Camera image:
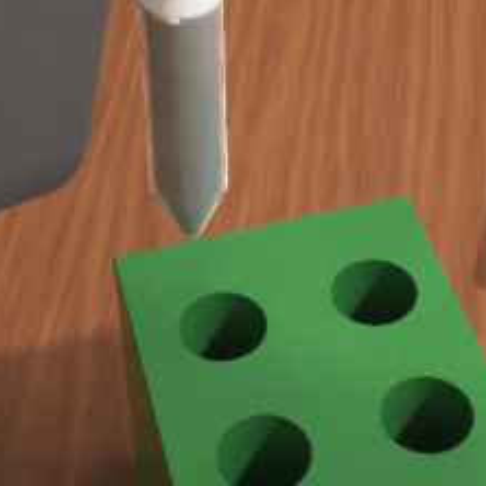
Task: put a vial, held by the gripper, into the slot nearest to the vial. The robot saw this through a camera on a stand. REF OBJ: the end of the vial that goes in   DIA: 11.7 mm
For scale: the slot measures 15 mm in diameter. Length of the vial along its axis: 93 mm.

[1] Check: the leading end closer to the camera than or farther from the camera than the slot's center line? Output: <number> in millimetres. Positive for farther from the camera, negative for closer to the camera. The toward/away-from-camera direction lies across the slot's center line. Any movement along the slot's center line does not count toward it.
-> -3.8
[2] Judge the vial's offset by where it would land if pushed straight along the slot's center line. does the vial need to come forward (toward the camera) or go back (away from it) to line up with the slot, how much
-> back, 3.8 mm
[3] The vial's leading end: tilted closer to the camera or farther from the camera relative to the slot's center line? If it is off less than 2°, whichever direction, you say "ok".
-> ok
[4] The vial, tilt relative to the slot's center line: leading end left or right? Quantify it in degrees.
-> 1° left
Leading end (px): (190, 233)
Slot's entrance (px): (222, 326)
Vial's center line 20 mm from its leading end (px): (186, 138)
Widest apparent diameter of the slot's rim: 89 px
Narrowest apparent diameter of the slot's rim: 69 px
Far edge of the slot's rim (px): (220, 292)
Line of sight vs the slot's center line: 41°
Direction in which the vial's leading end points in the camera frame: [-0.01, 0.81, 0.59]
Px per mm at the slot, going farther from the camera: 4.6
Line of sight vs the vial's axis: 44°
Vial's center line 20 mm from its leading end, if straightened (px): (184, 138)
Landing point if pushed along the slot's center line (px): (198, 345)
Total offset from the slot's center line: 5.7 mm
